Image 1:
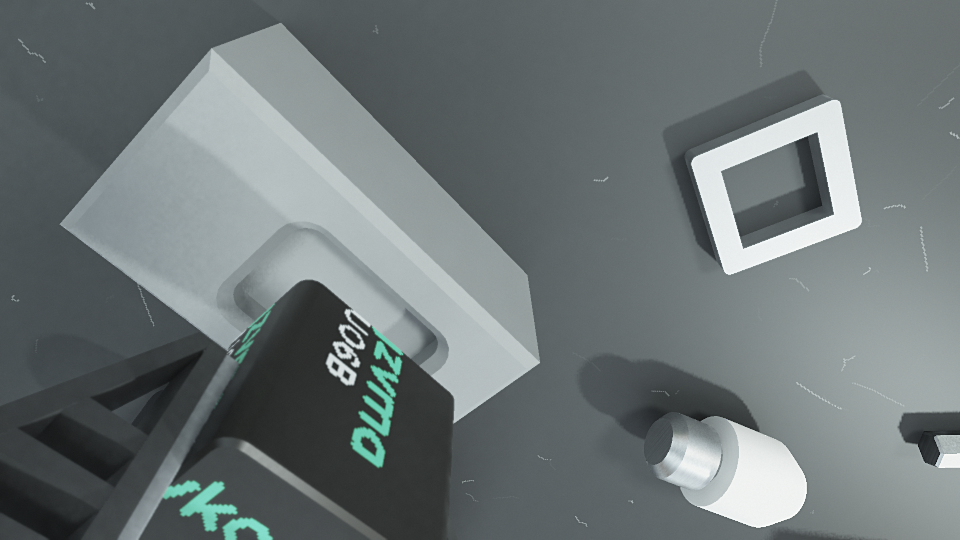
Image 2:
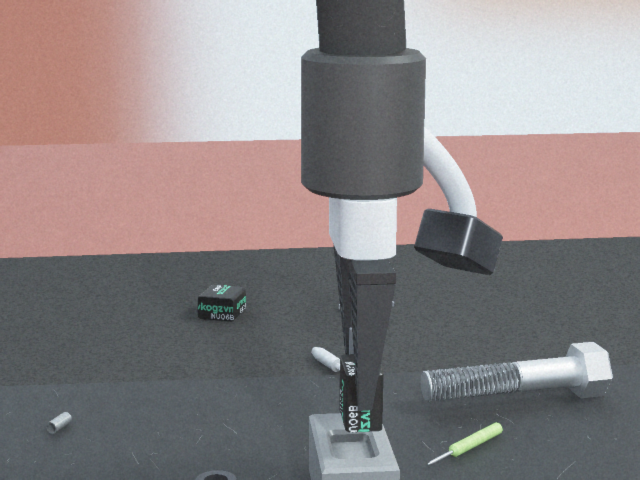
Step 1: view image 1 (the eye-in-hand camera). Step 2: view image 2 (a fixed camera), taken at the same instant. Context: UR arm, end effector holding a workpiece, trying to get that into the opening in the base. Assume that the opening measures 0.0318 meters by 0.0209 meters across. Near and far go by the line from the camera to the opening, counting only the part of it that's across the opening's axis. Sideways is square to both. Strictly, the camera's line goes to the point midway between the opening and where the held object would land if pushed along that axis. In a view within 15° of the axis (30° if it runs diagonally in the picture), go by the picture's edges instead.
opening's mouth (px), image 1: [335, 327]
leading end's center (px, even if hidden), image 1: [345, 375]
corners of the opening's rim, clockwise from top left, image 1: [219, 302], [303, 224], [446, 351], [362, 414]
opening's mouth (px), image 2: [352, 443]
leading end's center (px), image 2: [360, 420]
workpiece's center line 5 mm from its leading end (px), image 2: [360, 411]
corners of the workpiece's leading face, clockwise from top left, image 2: [340, 409], [373, 408], [381, 431], [346, 432]
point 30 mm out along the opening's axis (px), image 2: [352, 389]
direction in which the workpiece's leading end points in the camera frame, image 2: [-0.01, 0.97, 0.26]
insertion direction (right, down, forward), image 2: [0.00, 0.97, 0.26]
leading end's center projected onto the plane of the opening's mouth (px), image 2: [360, 445]
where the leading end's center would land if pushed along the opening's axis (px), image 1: [361, 323]

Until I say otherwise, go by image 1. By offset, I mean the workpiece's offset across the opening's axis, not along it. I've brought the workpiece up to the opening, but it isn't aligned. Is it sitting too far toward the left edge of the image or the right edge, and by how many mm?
The right edge, 4 mm

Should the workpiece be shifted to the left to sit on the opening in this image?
Yes

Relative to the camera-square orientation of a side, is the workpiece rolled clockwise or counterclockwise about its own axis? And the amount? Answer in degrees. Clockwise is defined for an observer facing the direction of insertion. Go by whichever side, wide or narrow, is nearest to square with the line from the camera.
28° clockwise

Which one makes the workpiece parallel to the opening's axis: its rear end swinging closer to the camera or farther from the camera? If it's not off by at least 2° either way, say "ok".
ok

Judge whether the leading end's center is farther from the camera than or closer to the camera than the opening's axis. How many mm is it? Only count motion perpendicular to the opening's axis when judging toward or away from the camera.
2 mm closer

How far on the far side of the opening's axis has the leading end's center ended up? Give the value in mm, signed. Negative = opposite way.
-2

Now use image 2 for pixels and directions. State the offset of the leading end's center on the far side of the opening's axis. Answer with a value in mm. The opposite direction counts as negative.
-2
